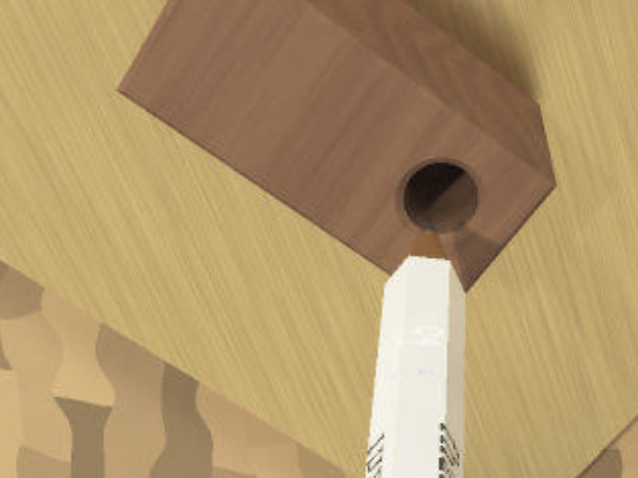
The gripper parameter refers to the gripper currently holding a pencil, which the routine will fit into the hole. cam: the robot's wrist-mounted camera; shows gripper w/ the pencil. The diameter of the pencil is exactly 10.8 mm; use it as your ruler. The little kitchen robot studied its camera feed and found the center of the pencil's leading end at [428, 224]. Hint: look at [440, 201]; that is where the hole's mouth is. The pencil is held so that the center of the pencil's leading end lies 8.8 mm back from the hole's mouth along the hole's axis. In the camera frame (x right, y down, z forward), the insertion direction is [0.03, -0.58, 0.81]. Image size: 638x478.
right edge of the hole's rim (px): [478, 200]
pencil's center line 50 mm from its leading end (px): [417, 427]
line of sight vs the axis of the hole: 22 degrees
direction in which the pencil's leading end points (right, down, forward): [0.06, -0.63, 0.77]
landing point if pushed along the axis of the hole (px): [428, 200]
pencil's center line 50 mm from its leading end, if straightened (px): [429, 404]

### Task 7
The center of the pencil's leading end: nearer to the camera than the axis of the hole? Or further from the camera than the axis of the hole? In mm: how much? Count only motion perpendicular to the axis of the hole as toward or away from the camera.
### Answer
0 mm

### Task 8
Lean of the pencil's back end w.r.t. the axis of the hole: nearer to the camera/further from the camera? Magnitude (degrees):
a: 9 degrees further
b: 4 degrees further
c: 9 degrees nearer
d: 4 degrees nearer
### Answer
b

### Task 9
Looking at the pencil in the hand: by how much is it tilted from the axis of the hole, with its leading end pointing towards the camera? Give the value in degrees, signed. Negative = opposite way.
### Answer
4

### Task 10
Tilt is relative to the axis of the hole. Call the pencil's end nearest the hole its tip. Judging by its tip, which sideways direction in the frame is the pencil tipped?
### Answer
Right

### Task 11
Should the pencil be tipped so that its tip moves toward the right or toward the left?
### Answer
Its tip should move toward the left.
